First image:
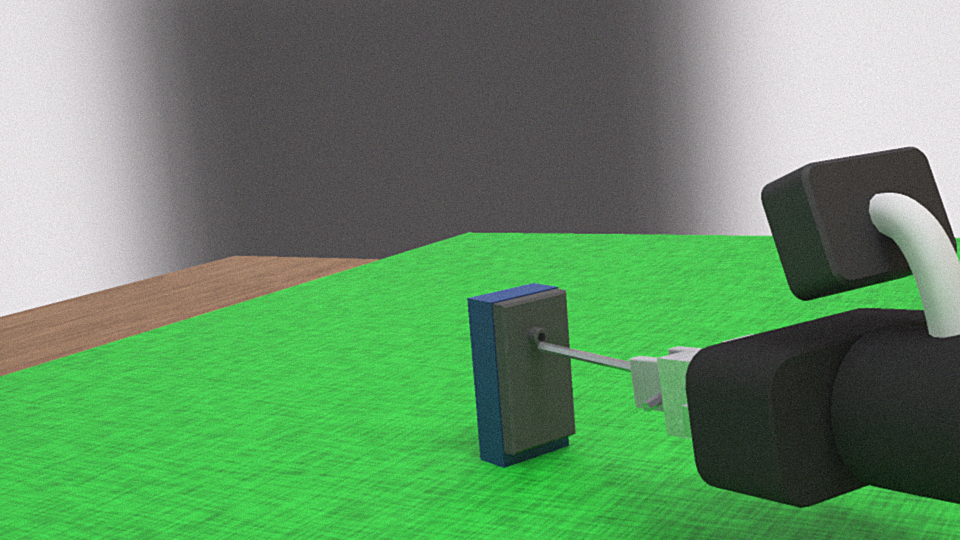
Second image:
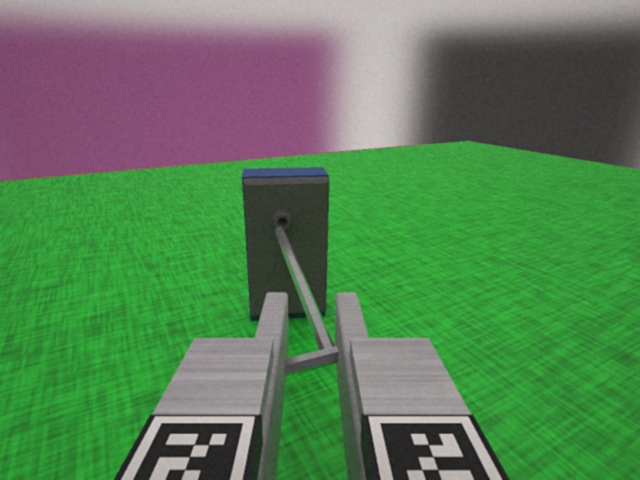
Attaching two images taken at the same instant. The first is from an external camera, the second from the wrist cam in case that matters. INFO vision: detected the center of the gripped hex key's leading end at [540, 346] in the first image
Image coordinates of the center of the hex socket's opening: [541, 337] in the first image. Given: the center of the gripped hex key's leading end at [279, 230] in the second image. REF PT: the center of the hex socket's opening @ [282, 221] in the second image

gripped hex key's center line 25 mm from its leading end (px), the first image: [581, 355]
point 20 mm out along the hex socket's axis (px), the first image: [570, 343]
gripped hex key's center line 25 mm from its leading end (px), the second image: [289, 255]
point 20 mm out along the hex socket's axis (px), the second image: [285, 238]
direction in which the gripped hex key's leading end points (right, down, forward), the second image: [-0.24, -0.41, 0.88]
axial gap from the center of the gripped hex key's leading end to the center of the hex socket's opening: 0.5 mm
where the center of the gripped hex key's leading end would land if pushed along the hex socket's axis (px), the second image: [279, 230]
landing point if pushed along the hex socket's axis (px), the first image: [539, 346]

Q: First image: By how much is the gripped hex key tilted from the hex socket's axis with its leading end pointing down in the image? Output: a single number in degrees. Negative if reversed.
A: -0.7

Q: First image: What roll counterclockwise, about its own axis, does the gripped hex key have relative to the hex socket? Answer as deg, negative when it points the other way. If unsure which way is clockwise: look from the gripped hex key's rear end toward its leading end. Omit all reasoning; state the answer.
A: 7.0

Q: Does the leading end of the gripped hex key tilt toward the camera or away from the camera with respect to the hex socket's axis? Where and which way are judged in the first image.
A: toward

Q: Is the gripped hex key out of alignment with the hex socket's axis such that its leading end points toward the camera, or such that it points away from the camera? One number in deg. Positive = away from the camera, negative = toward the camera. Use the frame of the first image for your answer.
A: -7.1

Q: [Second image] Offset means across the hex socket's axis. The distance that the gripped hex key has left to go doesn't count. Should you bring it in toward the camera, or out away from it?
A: In toward the camera

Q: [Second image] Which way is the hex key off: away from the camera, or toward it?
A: away
